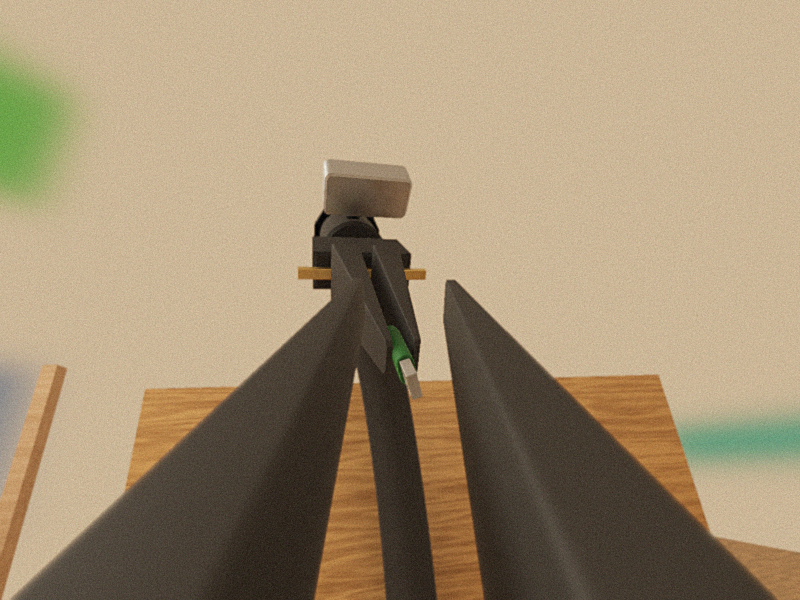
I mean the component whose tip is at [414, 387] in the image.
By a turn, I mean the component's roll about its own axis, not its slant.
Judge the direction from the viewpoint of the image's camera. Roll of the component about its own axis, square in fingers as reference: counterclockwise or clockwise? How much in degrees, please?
Counterclockwise, 18°
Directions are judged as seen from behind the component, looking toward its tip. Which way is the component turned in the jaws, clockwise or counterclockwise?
Clockwise
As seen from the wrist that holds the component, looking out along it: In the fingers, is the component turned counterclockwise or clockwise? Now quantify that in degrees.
Clockwise, 18°
